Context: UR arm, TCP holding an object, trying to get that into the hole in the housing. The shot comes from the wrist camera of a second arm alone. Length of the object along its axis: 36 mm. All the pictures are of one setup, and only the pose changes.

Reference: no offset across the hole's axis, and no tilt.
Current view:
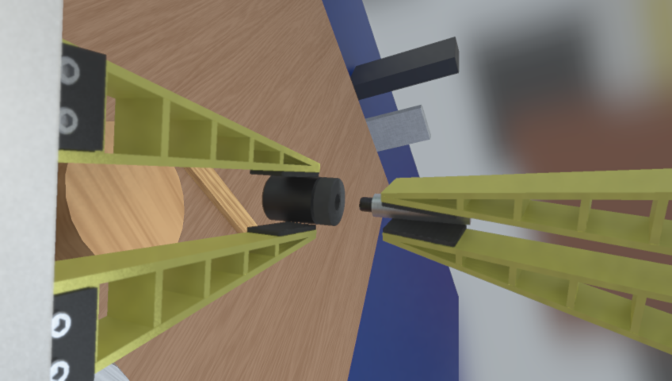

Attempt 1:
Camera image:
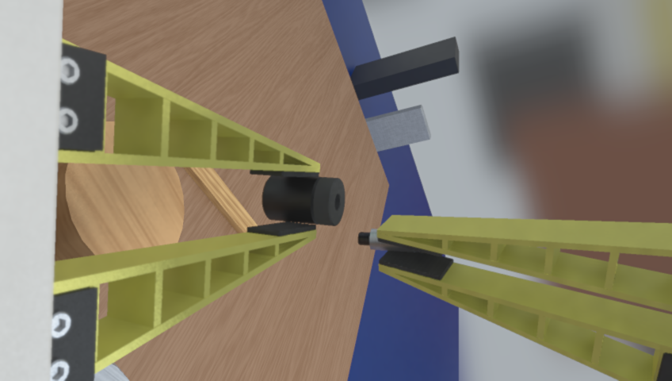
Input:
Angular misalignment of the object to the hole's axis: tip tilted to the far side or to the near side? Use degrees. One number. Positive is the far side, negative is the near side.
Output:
-4.9
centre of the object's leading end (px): (358, 238)
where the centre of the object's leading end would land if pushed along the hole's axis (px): (350, 237)
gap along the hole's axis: 3.2 mm

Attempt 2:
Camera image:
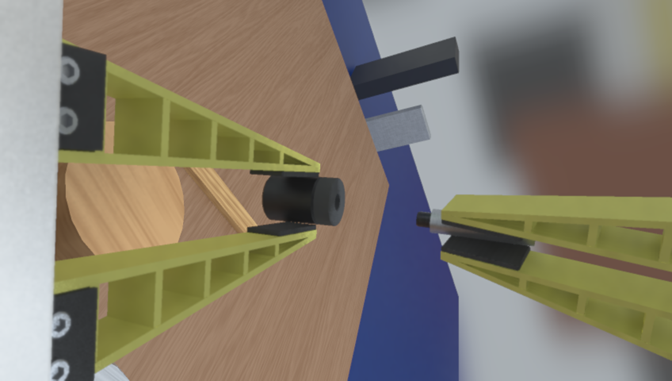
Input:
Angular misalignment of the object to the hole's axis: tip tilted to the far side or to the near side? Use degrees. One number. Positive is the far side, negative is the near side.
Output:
0.2
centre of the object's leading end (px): (417, 218)
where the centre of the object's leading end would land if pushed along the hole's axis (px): (338, 211)
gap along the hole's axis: 27.5 mm

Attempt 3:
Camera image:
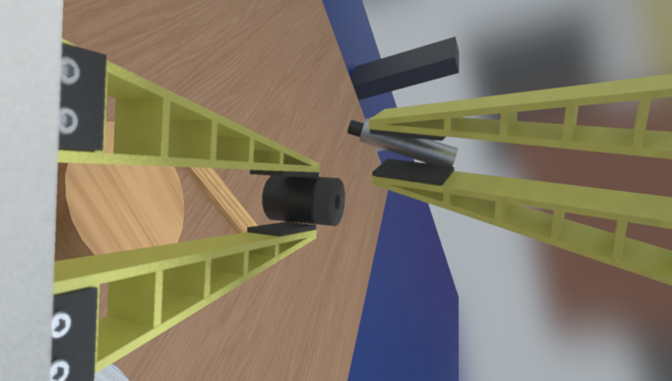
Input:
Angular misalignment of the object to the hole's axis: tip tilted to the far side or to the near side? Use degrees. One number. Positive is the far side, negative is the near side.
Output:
-14.6
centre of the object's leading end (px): (349, 126)
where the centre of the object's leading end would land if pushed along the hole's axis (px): (339, 126)
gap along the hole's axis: 3.5 mm

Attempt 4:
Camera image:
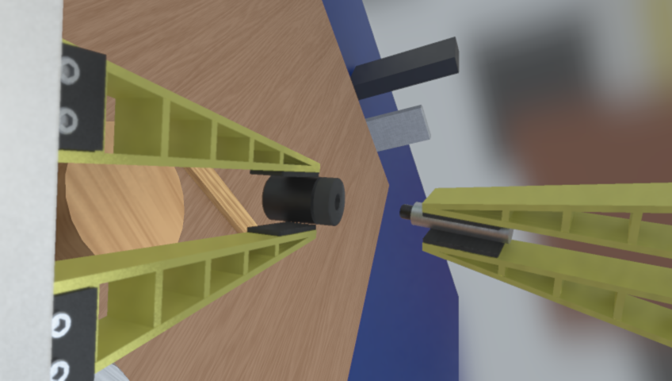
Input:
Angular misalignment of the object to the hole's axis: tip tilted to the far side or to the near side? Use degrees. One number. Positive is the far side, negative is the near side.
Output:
10.1
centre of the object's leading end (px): (402, 211)
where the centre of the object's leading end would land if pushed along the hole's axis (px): (343, 206)
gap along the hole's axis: 21.2 mm

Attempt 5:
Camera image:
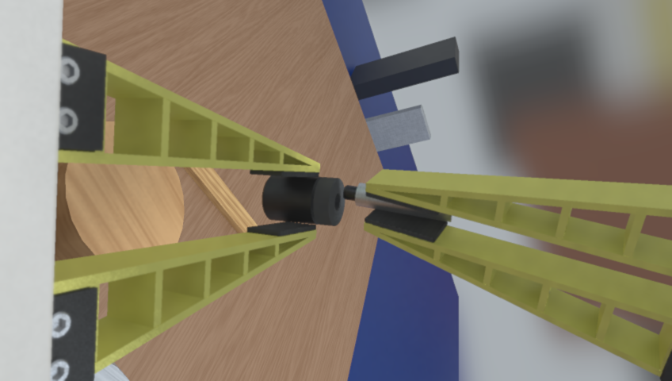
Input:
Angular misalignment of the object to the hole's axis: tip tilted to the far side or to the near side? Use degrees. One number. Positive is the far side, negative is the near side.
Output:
-2.5
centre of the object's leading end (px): (345, 191)
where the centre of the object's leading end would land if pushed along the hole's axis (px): (336, 191)
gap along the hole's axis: 2.9 mm

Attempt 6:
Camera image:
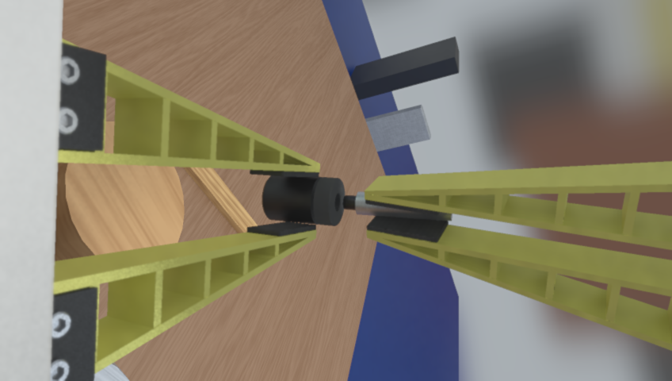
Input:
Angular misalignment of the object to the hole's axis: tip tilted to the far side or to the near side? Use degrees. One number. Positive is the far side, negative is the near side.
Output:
-2.7
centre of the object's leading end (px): (344, 202)
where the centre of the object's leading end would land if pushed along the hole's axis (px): (338, 201)
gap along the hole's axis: 2.3 mm

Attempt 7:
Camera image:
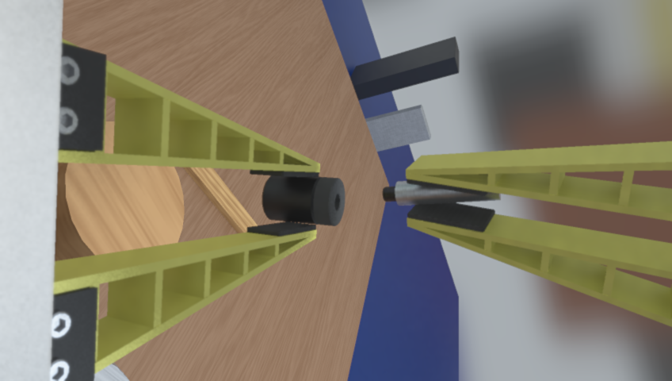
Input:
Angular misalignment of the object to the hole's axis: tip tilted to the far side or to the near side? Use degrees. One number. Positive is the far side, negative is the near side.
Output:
4.0
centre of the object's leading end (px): (384, 194)
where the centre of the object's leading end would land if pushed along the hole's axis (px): (336, 191)
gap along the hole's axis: 16.7 mm
